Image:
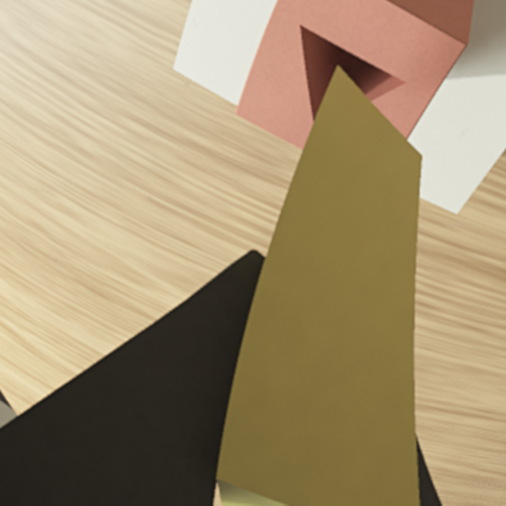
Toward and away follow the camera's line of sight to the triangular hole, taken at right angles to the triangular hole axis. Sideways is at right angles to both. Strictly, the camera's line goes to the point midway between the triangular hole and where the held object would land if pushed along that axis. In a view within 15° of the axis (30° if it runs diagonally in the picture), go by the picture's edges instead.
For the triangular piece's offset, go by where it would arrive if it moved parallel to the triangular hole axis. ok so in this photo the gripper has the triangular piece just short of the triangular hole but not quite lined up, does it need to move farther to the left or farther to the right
farther to the left

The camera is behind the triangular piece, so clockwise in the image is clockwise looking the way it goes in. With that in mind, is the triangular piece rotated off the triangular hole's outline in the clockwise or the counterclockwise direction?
It's rotated off in the clockwise direction.

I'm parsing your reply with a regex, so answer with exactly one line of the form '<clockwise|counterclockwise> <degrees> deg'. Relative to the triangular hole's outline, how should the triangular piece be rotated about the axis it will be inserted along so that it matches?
counterclockwise 23.4 deg

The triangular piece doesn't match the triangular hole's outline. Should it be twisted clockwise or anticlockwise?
anticlockwise

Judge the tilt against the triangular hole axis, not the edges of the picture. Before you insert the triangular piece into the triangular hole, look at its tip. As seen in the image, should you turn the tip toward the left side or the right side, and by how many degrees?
The right side, 3.4 degrees

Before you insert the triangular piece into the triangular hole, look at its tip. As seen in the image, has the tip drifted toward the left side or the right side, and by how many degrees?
The left side, 3.4 degrees
